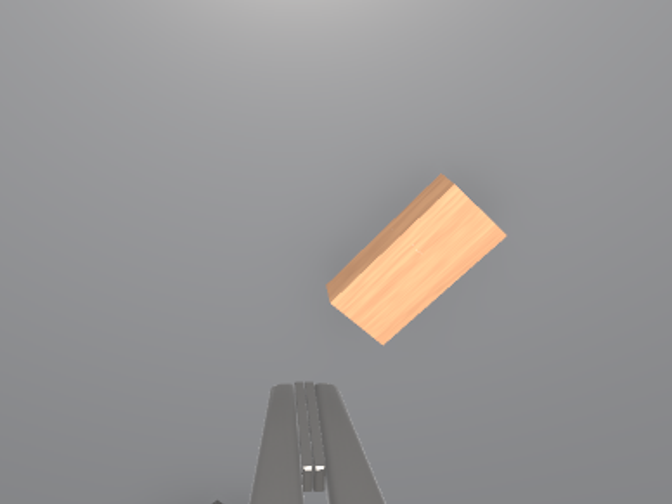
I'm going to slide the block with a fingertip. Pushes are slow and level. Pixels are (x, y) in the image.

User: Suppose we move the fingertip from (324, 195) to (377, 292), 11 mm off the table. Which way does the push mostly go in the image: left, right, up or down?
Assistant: down

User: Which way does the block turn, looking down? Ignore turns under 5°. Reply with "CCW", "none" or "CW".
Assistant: CCW
